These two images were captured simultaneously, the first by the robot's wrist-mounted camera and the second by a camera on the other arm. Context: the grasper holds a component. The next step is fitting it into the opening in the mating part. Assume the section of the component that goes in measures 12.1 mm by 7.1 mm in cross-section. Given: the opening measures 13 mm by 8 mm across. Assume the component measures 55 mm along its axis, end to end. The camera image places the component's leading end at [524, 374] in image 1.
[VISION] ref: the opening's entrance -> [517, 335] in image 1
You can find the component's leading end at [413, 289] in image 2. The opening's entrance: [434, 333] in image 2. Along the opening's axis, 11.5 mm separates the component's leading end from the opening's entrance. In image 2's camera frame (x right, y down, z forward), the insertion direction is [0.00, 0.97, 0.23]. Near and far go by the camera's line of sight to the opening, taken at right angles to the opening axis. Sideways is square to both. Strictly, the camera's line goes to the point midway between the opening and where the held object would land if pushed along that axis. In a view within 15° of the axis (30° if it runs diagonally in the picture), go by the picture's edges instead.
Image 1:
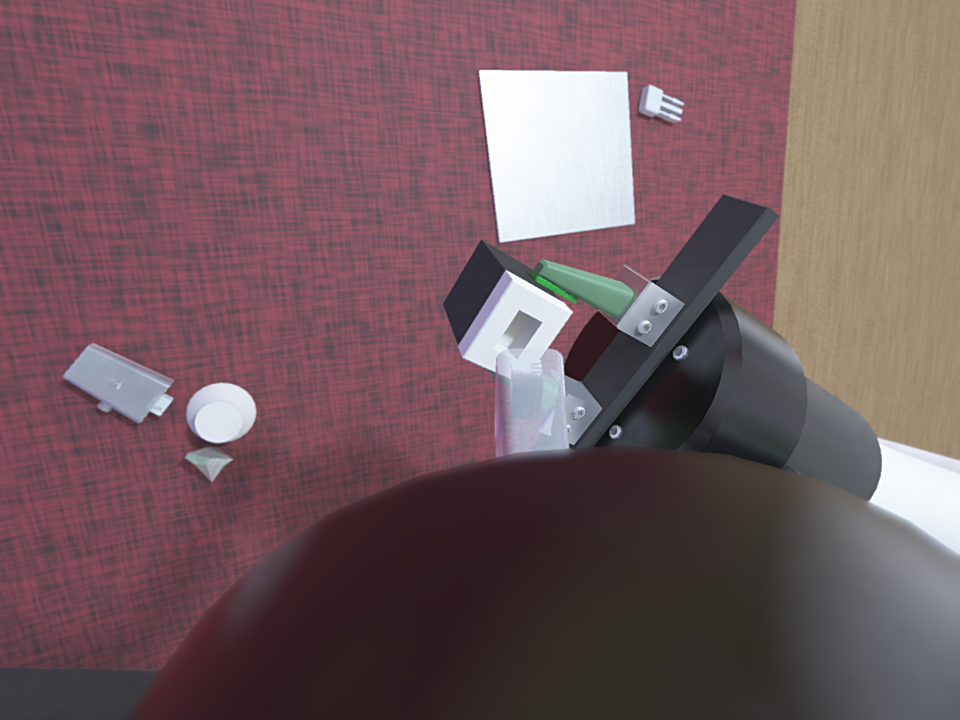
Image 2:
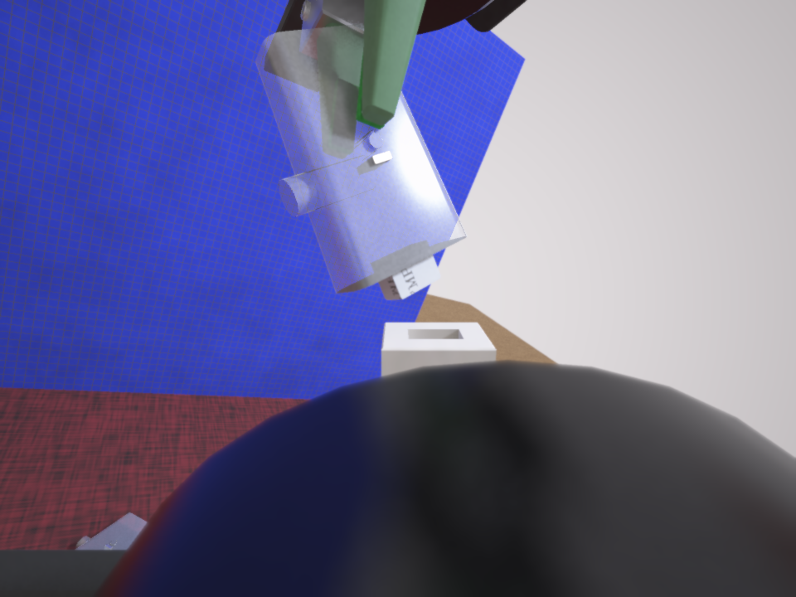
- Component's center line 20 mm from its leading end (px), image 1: [528, 441]
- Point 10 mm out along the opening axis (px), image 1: [528, 352]
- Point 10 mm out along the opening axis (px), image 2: [435, 293]
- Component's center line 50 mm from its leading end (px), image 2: [325, 70]
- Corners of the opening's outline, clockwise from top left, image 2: [407, 329], [458, 329], [463, 339], [408, 339]
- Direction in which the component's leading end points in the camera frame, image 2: [0.37, 0.91, 0.19]
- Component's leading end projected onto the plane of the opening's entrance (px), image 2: [413, 336]
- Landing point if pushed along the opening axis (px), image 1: [513, 354]

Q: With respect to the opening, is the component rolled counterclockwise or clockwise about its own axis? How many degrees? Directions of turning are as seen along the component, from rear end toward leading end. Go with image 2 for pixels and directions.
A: Counterclockwise, 34.3 deg

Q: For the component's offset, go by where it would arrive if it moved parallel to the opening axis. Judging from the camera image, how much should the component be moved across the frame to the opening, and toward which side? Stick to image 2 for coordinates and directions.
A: 5.1 mm toward the right

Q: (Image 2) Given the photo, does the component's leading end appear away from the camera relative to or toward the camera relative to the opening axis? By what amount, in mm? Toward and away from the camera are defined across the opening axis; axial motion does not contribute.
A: Toward, 2.3 mm

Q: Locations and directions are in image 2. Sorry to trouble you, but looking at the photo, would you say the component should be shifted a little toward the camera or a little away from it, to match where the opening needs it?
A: away
